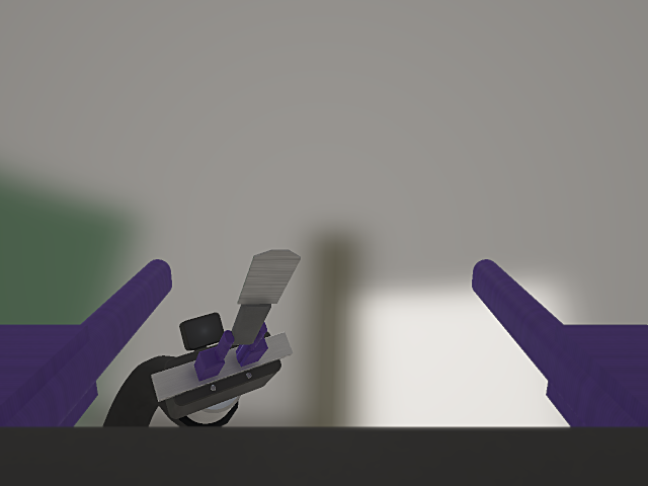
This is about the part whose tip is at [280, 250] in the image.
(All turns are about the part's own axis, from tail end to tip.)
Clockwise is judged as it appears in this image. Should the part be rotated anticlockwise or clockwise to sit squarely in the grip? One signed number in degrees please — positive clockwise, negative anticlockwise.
-17
